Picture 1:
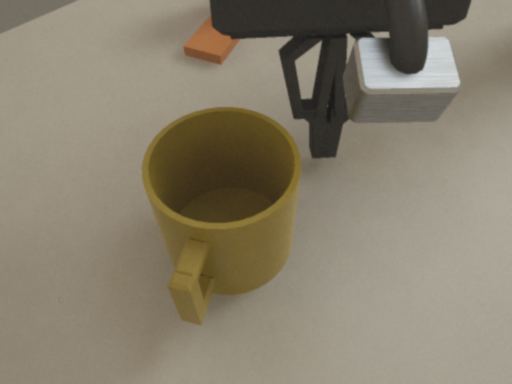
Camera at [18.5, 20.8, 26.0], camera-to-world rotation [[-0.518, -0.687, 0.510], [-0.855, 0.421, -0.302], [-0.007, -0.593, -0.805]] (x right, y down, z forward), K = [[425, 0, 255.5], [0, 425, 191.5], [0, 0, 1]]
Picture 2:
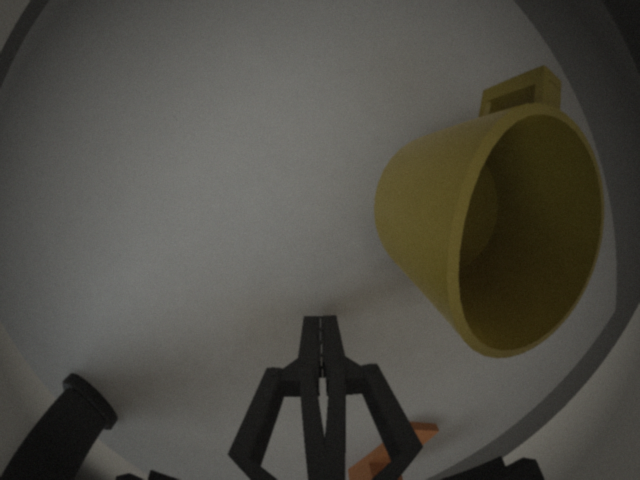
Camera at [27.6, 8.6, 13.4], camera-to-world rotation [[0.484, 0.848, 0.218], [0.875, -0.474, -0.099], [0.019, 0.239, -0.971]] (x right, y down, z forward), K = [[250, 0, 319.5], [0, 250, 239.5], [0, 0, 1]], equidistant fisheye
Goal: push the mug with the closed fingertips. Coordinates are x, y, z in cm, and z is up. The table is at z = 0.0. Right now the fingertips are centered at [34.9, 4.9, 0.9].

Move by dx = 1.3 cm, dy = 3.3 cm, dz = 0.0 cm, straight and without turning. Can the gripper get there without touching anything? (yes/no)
yes

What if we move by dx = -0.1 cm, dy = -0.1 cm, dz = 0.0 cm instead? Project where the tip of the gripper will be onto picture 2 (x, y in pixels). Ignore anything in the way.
[317, 324]
